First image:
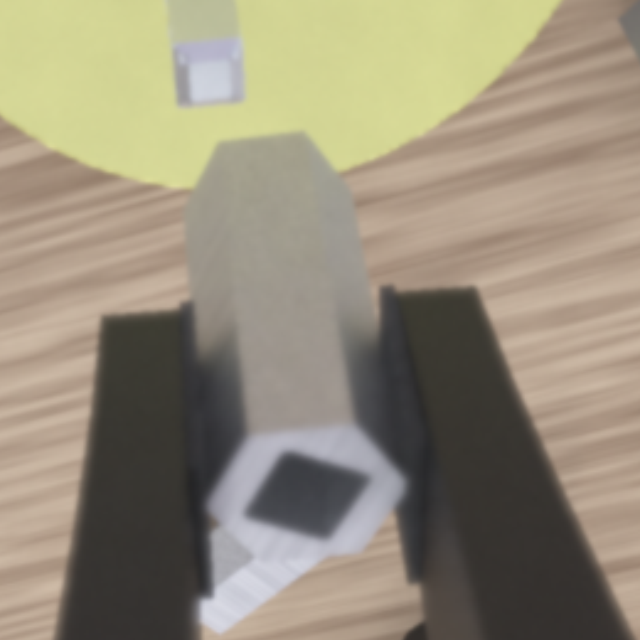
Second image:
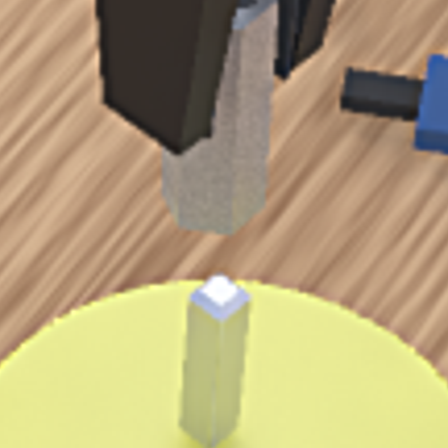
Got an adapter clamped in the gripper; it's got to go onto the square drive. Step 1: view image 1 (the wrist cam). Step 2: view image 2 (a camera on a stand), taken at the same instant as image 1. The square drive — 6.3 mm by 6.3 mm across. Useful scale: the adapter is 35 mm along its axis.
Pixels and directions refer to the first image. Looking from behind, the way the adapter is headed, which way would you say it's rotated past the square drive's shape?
Clockwise.

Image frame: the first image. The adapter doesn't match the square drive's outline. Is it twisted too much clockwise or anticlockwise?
clockwise

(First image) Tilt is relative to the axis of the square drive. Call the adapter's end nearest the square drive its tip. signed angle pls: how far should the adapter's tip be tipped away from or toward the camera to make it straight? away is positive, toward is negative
+3°

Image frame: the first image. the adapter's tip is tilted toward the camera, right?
yes

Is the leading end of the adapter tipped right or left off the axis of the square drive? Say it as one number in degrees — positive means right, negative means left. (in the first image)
1

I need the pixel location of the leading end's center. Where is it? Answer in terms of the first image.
(266, 197)

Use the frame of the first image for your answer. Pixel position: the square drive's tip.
(210, 80)

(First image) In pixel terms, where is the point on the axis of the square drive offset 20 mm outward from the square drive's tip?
(226, 197)

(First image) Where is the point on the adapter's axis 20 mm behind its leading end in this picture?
(287, 353)

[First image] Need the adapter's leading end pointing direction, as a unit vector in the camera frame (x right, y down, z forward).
[-0.03, -0.73, 0.68]

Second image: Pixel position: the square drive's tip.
(220, 290)

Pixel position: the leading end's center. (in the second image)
(212, 200)

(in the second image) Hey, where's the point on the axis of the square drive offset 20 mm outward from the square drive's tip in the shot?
(229, 190)

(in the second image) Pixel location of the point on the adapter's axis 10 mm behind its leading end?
(215, 144)

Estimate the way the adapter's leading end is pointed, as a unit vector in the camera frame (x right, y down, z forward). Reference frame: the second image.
[0.04, 0.65, 0.76]

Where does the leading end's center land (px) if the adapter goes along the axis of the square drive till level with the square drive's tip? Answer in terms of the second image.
(204, 303)

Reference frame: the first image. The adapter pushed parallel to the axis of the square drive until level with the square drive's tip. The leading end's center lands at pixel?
(245, 77)

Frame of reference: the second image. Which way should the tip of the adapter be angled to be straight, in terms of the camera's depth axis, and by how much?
Away from the camera, 2°

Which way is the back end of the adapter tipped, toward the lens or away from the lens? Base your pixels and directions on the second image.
Away from the lens
